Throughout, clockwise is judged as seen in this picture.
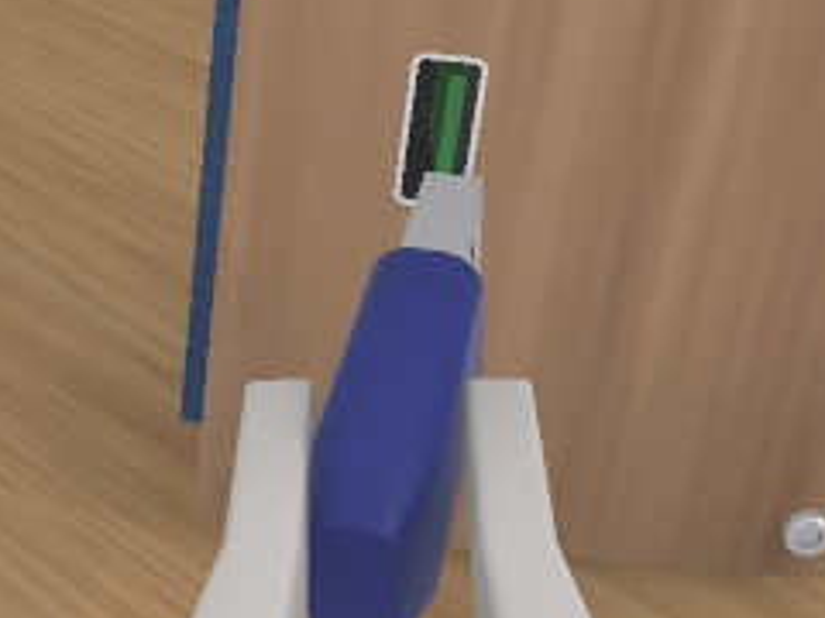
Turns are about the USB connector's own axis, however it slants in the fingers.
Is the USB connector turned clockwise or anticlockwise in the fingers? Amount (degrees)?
Clockwise, 1 degree
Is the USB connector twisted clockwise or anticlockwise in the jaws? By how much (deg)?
Clockwise, 1 degree
